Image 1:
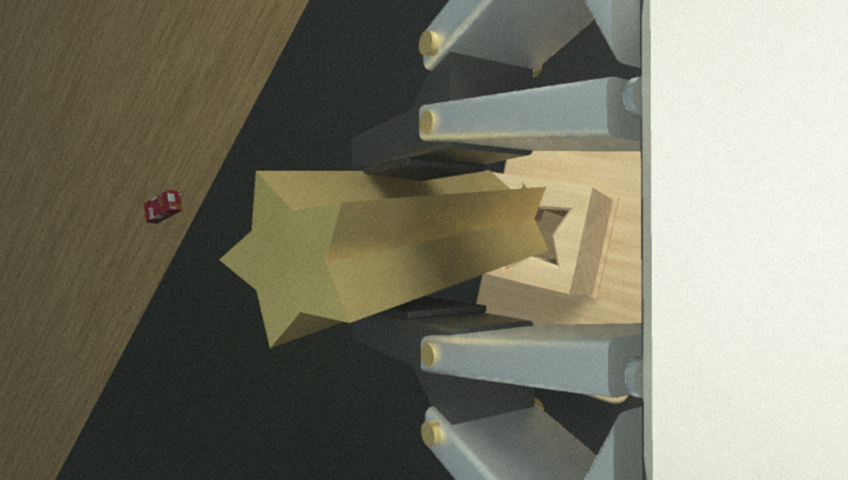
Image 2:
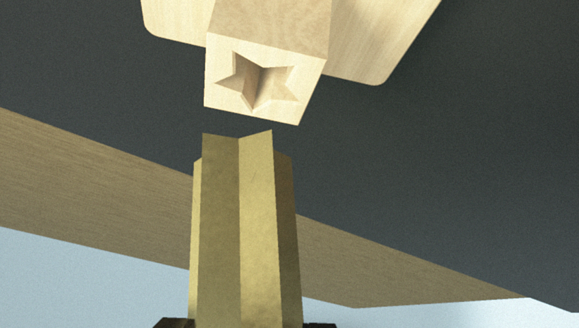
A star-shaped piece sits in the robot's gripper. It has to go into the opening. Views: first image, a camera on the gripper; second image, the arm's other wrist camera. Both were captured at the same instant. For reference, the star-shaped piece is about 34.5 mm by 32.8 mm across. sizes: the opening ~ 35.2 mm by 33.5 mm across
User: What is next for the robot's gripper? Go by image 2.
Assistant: Tilt the star-shaped piece's tail end 10 deg left, pivoting on its leading end. Roll it 11 deg clockwise, as seen from its tail end. Shift the star-shaped piece 2.0 mm right and 4.1 mm away from the camera. Then slide it straight in.
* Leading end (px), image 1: (506, 219)
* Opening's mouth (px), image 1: (526, 230)
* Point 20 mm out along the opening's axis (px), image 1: (508, 226)
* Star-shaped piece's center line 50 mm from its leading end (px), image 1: (435, 232)
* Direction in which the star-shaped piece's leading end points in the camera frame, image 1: [0.51, -0.10, 0.85]
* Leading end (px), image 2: (241, 152)
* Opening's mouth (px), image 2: (259, 86)
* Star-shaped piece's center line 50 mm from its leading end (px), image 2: (243, 306)
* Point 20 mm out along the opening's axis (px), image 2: (251, 129)
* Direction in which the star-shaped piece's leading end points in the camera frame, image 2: [-0.07, -0.90, 0.43]
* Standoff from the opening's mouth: 32.5 mm
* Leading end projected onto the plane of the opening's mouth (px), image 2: (254, 78)
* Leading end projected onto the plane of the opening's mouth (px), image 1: (536, 227)
